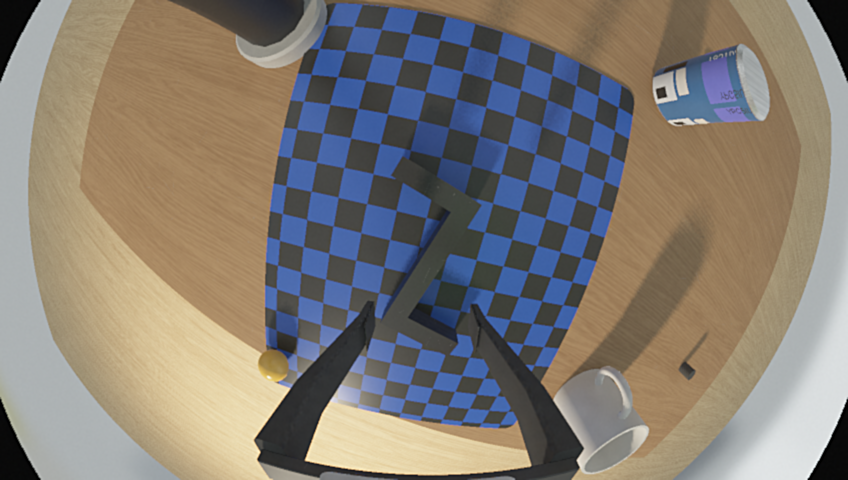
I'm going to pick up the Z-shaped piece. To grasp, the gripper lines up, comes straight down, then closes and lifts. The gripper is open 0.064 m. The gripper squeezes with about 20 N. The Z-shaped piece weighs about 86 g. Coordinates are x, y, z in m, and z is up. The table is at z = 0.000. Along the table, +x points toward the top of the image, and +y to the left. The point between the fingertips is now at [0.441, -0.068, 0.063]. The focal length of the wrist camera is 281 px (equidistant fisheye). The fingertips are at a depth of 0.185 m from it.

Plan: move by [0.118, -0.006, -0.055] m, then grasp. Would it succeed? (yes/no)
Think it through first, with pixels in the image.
Open fingertips: [389, 140] and [471, 142]
Their height above the table: 0.008 m
Way in: clear.
Between the pads: nothing. They close 0.004 m to the side of it.
Answer: no

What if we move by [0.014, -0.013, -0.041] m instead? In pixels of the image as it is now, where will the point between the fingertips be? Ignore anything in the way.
[439, 274]

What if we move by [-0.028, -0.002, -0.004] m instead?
[424, 345]

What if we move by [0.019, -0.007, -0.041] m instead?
[431, 268]

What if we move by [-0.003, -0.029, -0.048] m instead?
[457, 290]

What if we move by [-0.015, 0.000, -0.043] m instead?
[422, 306]

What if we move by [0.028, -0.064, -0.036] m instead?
[503, 259]

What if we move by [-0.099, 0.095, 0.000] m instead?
[316, 403]
